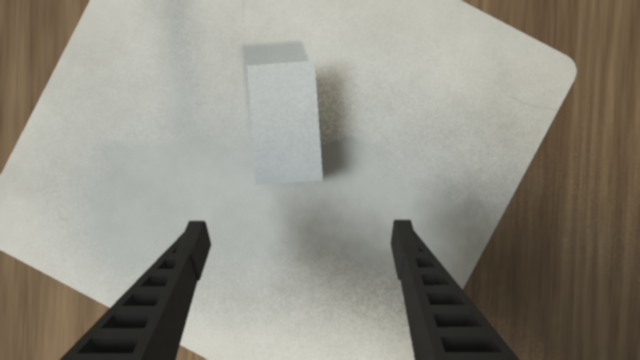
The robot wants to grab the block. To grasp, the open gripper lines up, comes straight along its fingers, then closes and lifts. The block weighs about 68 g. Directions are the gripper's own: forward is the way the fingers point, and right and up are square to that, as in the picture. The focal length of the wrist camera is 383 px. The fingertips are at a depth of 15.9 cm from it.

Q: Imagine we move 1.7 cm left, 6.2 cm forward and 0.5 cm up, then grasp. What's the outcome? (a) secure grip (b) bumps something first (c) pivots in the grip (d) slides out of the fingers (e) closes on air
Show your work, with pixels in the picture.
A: Open fingertips: (202, 148) and (343, 146)
Their height above the table: 2.5 cm
Way in: clear.
The fingers overlap it by 1.8 cm from their tips.
Width at the pads: 3.4 cm
Once gripped, the pads press on it head-on.
Weight: about 68 g
Center of mass: (288, 127)
The pads can hold that.
Answer: a
